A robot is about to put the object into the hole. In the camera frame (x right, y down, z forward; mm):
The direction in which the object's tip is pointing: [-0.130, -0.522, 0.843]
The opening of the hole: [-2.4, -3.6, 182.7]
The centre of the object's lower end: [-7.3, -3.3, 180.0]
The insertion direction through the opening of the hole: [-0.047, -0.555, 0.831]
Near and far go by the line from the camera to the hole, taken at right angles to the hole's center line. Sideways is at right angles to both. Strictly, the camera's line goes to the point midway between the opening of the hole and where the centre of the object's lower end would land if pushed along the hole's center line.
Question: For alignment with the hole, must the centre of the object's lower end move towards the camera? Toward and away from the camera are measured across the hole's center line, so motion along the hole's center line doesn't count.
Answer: No
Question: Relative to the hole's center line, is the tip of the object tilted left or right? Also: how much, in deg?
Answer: Left, 5 degrees
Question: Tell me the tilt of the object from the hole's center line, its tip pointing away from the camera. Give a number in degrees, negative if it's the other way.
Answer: 2
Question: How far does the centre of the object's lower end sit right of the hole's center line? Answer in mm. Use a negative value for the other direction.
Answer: -5.0
